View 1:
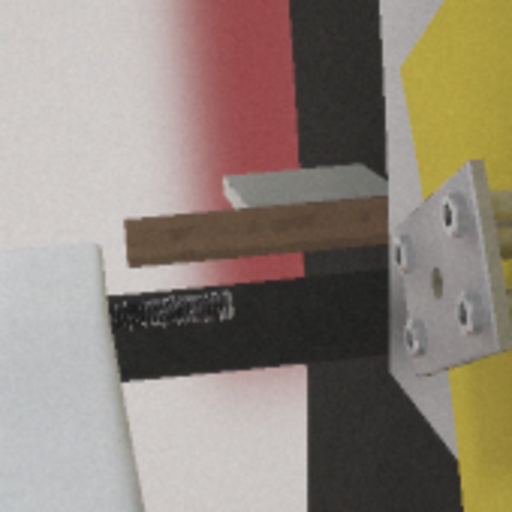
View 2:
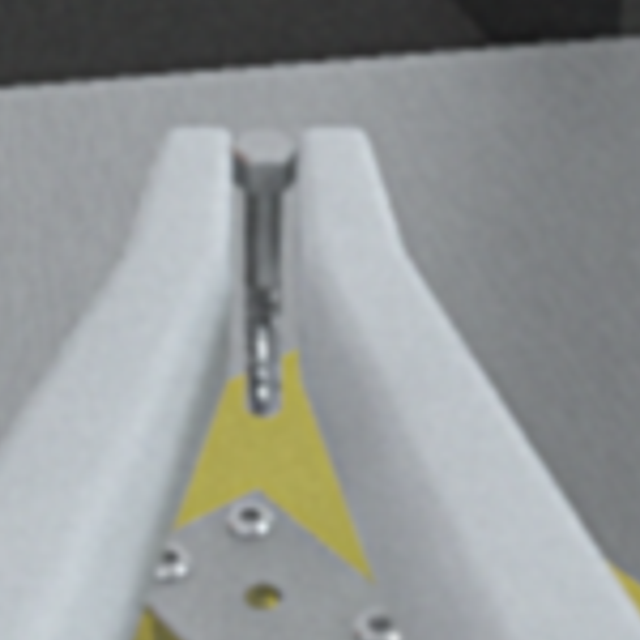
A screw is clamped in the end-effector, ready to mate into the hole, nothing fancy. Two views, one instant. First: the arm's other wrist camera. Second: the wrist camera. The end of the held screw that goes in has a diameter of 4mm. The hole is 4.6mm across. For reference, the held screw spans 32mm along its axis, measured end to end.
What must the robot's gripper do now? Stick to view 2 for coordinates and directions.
It's lined up and straight, so push it straight in.
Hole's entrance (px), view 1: (437, 283)
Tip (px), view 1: (230, 305)
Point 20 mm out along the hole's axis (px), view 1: (298, 298)
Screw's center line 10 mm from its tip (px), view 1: (156, 312)
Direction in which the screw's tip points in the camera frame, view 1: [1.00, -0.09, -0.04]
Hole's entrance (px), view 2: (262, 596)
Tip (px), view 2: (263, 407)
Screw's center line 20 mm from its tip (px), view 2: (263, 249)
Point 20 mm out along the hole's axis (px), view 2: (262, 472)
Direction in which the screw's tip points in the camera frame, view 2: [-0.01, 0.90, 0.43]
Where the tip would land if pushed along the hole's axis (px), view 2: (263, 597)
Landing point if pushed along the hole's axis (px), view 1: (437, 283)
